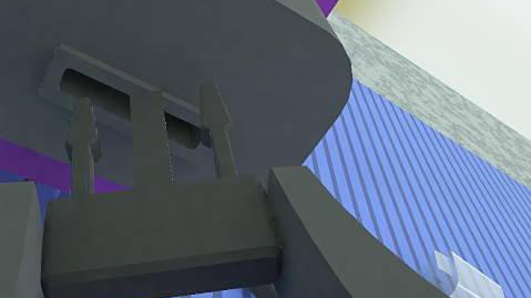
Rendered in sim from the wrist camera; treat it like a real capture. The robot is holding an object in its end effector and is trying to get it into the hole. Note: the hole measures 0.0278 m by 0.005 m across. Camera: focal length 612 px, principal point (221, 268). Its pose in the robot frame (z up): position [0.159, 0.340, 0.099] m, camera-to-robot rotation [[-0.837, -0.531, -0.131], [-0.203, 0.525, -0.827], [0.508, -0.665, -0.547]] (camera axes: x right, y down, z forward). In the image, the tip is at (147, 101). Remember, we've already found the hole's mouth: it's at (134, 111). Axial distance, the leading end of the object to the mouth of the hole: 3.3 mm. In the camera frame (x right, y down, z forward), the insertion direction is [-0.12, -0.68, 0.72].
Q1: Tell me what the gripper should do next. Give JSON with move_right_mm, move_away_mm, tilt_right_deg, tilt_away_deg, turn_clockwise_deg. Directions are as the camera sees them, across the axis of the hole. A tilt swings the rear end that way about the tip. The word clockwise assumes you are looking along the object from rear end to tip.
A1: {"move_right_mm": -2.3, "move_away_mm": 3.7, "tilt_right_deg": -1, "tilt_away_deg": -5, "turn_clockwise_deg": 34}

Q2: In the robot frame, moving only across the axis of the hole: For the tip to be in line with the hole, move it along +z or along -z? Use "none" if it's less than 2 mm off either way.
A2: -z

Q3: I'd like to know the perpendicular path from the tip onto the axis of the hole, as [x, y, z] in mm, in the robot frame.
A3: [0.3, 0.1, -4.3]

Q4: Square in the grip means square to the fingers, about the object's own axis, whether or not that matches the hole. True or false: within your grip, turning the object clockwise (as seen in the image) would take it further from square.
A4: False

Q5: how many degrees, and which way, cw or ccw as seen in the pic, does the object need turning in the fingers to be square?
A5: 7° cw

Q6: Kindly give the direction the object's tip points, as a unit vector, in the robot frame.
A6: [0.42, -0.91, 0.06]
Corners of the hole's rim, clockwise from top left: (66, 66), (207, 131), (194, 151), (56, 90)
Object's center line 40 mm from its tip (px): (163, 270)
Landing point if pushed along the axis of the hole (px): (146, 92)
